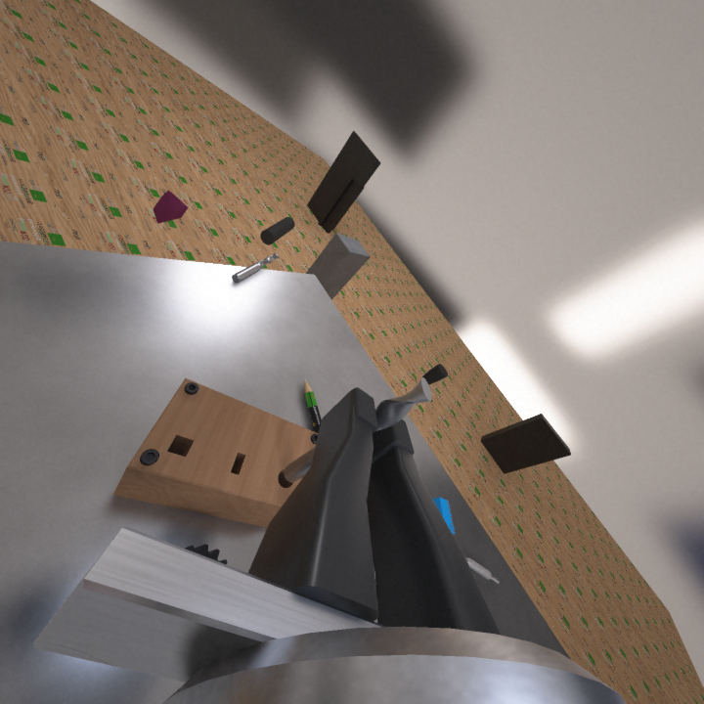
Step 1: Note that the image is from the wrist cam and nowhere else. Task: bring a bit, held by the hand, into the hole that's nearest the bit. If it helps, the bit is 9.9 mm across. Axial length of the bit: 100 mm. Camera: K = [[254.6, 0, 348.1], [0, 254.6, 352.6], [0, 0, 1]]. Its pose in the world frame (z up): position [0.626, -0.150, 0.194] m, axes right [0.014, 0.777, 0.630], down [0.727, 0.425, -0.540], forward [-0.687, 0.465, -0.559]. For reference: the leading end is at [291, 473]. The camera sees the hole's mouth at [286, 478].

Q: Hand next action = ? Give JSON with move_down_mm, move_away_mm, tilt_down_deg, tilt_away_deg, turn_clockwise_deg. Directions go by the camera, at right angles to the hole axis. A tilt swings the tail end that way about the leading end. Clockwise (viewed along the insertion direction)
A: {"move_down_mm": 1.0, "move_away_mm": -1.2, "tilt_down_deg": 2, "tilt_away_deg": 2, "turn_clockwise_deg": 0}

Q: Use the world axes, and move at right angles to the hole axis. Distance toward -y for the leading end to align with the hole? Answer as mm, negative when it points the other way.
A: 0.4

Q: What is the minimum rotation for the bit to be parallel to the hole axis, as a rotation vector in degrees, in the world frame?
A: [-2, 1, 0]

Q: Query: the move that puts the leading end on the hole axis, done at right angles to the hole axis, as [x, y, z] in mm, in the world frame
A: [1.5, -0.4, 0.0]
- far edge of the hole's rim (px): [293, 474]
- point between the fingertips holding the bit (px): [362, 422]
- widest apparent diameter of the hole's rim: 19 px
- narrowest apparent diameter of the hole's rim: 16 px
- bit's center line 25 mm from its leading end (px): [314, 459]
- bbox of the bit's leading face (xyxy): [284, 466, 297, 481]
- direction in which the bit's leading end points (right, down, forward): [-0.60, 0.56, 0.57]
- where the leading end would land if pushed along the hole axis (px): [287, 475]
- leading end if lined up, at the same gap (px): [290, 476]
